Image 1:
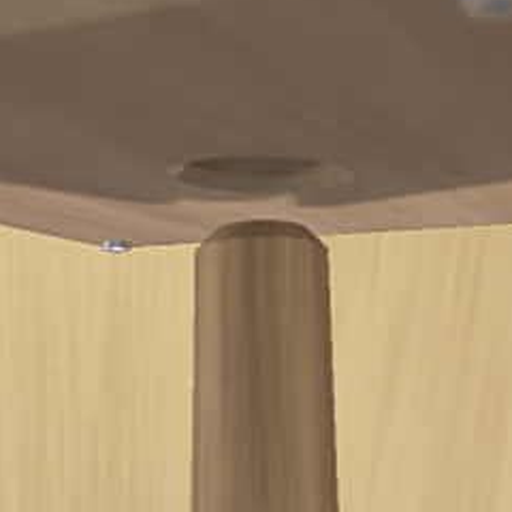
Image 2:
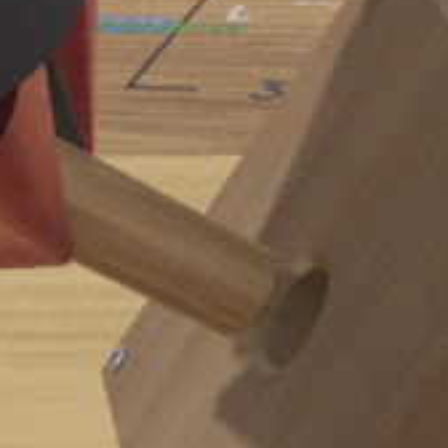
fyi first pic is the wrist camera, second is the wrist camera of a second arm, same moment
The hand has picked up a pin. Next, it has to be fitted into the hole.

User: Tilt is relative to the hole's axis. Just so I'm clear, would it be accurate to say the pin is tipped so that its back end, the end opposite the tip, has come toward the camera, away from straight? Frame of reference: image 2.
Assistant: Yes

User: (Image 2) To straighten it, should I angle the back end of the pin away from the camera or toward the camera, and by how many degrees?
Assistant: Away from the camera, 4 degrees

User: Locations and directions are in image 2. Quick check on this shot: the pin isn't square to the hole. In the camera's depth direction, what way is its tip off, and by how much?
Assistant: Away from the camera, 4°
